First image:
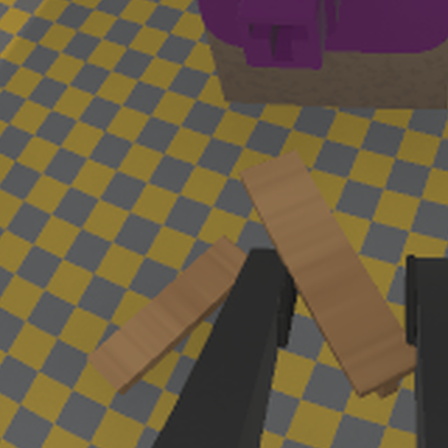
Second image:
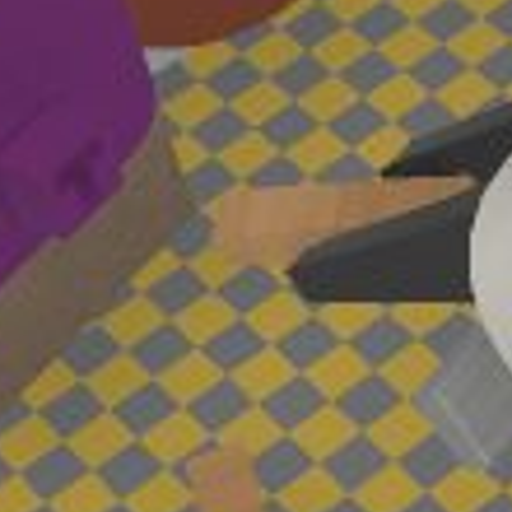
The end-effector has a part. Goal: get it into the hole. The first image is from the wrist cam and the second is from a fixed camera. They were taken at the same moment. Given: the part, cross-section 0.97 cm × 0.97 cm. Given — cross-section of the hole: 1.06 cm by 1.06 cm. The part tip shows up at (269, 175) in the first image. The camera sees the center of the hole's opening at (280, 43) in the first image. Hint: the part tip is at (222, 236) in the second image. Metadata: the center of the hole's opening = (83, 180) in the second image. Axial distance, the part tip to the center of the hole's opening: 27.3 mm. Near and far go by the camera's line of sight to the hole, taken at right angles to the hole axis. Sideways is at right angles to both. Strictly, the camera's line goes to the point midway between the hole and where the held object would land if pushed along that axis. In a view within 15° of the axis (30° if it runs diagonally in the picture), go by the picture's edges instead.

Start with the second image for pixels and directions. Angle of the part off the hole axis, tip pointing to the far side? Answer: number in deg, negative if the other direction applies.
-17
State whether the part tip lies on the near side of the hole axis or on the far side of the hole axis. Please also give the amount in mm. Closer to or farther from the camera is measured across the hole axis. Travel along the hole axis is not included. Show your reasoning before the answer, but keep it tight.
The second image: tip at (222, 236), hole at (83, 180)
The first image: tip at (269, 175), hole at (280, 43)
Let g be the gap along the axis, d the offset away from the second image's camera, and s the offset downward in the second image
s ≈ -0.8 mm
In the second image it looks 22.6 mm out along the axis: 0.79 g + 0.61 d = 22.6
In the first image it looks 1.8 mm across the axis (right is positive): 0.69 d - 0.73 s = 1.8
Solving: g = 27.2 mm, d = 1.8 mm
So: 1.8 mm to the far side
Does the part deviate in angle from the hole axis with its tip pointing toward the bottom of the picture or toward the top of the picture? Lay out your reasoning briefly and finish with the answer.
Tip at (222, 236)
10 mm back along its center line: (287, 232)
If it were straight, that would be at (272, 258)
The difference has a component of 30.0 px toward the top of the picture
At about 6.78 px/mm, that's 30.0 / 6.78 = 4.4 mm
Its rear end leans asin(4.4 / 10) = 26° that way, so its tip points toward the bottom of the picture
So: Down
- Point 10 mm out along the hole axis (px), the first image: (273, 87)
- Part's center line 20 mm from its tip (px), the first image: (325, 276)
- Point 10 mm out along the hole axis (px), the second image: (130, 201)
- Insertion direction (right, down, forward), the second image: [-0.82, -0.25, 0.51]
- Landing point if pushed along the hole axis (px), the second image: (91, 178)
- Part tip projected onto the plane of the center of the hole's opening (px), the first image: (289, 47)
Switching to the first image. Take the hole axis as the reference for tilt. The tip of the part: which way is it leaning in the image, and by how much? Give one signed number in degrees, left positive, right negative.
30°
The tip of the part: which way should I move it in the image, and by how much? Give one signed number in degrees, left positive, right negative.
-30°
